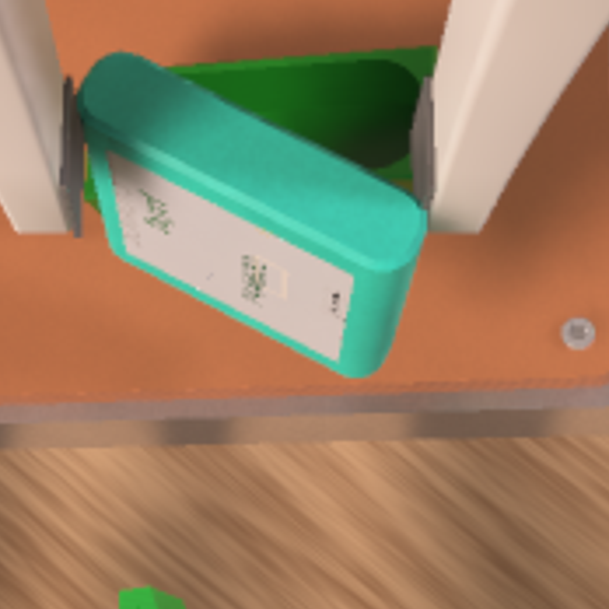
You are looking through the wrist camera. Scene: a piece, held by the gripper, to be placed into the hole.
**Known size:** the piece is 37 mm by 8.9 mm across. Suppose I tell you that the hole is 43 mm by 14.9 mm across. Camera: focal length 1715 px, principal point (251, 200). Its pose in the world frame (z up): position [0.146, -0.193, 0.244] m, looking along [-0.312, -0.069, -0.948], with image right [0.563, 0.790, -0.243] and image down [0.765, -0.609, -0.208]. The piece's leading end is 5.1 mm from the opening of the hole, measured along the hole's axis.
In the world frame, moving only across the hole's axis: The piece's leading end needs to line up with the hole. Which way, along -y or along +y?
+y
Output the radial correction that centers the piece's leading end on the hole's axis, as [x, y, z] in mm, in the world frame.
[-19.4, 12.7, -2.8]
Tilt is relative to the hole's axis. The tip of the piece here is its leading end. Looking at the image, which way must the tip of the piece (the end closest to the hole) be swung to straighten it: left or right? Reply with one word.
right
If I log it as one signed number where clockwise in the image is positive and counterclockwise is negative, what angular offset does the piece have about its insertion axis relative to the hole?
27°
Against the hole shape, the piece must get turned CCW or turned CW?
CCW
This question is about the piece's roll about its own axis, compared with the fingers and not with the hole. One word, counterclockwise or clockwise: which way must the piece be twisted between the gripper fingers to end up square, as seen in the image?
counterclockwise
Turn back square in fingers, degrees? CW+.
-28°
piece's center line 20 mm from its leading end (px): (249, 232)
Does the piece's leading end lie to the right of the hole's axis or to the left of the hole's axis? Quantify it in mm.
0 mm
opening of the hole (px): (257, 121)
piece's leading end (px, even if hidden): (249, 286)
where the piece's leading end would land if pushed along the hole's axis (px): (259, 298)
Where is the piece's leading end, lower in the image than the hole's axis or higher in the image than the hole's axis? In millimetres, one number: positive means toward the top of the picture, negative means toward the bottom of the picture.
-23
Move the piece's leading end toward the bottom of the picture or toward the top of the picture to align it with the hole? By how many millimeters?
23 mm up
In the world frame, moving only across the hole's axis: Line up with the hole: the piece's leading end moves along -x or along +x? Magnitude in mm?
19 mm -x
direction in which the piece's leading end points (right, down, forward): [0.00, 0.34, 0.94]
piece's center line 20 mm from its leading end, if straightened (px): (204, 236)
